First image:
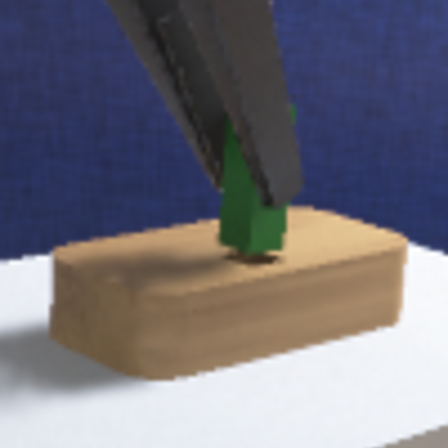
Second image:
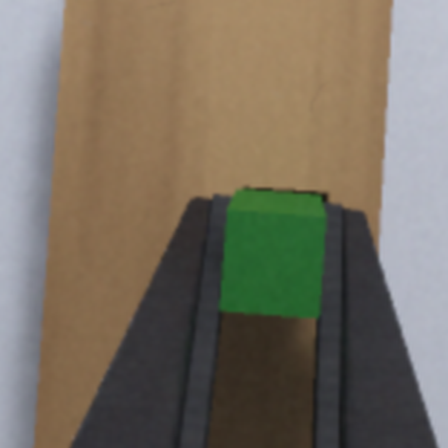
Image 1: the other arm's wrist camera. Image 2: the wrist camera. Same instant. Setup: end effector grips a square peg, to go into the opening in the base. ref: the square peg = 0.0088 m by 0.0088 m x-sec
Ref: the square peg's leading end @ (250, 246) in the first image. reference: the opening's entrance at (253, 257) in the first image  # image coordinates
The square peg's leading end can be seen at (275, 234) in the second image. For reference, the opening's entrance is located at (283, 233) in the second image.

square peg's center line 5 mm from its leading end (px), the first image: (253, 220)
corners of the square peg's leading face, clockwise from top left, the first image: (217, 243), (252, 239), (284, 249), (248, 254)
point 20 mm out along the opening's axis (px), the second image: (285, 262)
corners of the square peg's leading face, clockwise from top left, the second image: (236, 188), (320, 195), (314, 281), (229, 274)
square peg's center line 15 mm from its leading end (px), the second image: (274, 250)
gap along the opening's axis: 1.9 mm
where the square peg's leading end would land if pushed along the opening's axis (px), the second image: (275, 232)
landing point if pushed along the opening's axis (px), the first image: (250, 256)

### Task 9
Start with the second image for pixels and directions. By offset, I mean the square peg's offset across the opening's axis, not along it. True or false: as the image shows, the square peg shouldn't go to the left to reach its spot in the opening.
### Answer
True

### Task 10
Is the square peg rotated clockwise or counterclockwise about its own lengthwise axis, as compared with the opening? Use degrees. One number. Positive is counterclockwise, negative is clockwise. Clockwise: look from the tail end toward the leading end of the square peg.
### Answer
-1

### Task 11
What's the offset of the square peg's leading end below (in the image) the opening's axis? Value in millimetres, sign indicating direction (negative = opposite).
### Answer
-0.1

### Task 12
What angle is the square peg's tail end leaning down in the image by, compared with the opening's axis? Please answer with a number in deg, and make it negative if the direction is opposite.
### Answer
-2

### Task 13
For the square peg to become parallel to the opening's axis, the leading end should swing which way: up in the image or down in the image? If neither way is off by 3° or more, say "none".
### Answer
none
